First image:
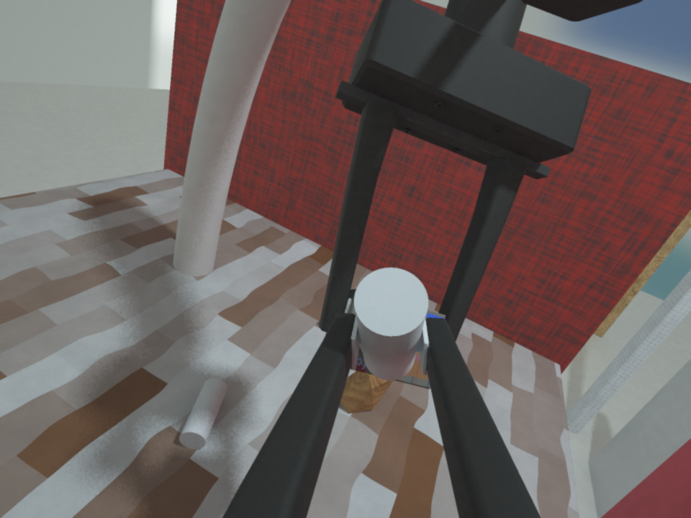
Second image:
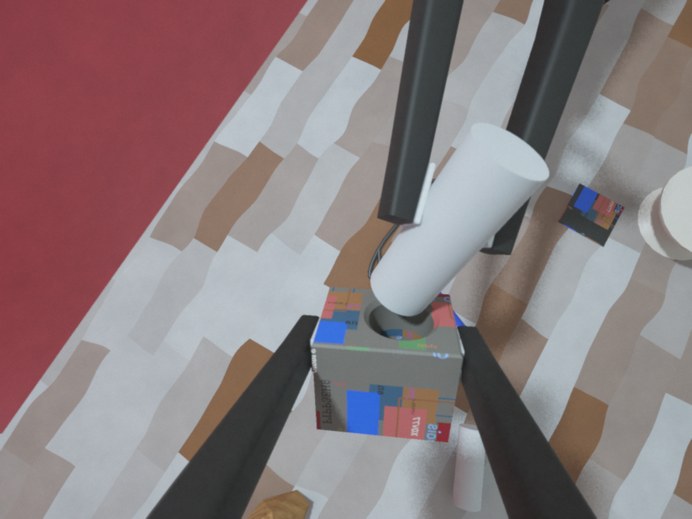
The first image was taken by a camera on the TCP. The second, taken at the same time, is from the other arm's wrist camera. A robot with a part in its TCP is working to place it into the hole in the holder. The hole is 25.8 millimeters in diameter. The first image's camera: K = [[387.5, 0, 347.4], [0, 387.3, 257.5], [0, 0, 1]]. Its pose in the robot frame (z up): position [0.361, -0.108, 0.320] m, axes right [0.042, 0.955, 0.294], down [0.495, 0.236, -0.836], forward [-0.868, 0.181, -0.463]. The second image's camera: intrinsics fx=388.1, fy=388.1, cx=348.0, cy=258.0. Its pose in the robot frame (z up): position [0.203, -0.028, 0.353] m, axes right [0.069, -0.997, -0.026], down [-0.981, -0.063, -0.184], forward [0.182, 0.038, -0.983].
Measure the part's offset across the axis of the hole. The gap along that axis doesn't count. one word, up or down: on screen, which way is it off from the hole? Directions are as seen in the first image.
down

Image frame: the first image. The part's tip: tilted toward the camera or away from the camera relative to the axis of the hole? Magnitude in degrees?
Away, 25°

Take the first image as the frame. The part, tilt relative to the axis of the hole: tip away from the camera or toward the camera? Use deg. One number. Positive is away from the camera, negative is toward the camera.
+25

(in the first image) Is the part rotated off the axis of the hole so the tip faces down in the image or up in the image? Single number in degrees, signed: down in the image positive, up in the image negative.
+16
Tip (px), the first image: (388, 354)
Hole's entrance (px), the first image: (383, 338)
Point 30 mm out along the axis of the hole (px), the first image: (407, 344)
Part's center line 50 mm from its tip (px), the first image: (390, 318)
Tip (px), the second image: (399, 288)
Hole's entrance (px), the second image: (401, 316)
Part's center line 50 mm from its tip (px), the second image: (472, 197)
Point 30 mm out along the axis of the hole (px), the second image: (406, 247)
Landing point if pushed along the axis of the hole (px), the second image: (398, 306)
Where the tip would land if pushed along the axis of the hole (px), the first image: (383, 352)

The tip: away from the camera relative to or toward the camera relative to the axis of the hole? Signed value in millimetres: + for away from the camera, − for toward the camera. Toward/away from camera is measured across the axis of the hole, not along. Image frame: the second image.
+7

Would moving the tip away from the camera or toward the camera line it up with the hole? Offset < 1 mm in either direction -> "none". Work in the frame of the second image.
Toward

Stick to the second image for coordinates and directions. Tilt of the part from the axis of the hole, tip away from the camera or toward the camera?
Away
